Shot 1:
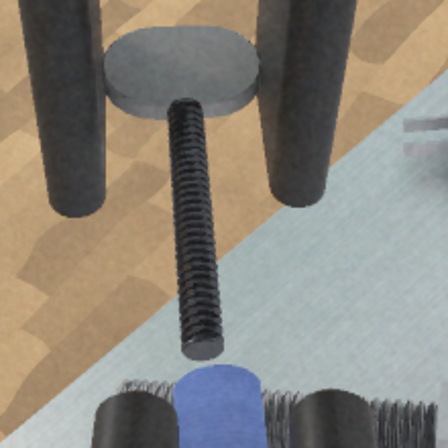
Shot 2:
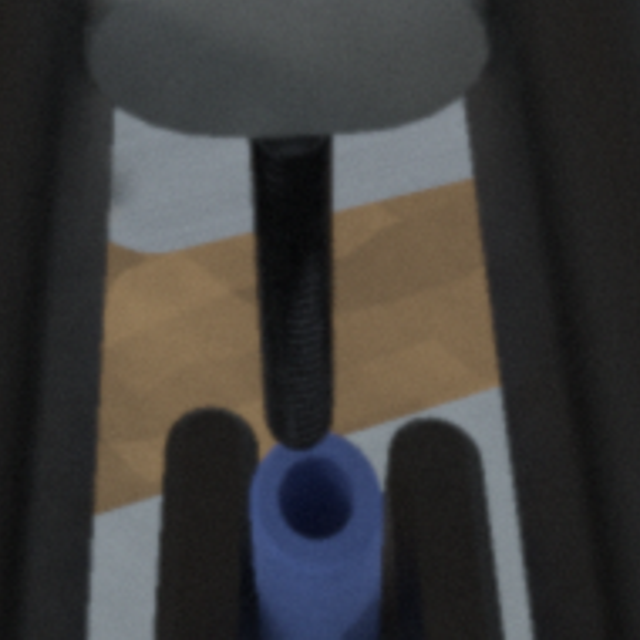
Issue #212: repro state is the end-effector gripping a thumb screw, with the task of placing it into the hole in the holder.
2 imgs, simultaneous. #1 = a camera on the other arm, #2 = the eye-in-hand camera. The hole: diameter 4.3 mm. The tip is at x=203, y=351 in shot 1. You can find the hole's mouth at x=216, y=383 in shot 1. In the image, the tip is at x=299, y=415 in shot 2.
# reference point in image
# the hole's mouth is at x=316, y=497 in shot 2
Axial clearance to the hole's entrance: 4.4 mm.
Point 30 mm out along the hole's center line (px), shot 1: x=194, y=120
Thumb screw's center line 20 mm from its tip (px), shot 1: x=190, y=176
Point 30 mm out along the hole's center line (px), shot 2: x=310, y=204
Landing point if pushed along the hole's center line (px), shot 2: x=300, y=452
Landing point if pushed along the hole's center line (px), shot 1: x=206, y=397
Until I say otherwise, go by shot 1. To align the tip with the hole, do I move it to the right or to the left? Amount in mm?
1 mm right
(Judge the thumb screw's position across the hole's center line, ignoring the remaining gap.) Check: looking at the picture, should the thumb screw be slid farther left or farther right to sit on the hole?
Farther right
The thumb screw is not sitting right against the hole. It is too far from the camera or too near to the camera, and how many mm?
Too far from the camera, by 2 mm.
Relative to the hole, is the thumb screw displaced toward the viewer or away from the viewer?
Away from the viewer
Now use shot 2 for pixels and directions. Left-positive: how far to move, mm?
-1 mm
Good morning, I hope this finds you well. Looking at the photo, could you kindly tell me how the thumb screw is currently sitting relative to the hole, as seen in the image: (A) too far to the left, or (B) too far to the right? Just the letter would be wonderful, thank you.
A
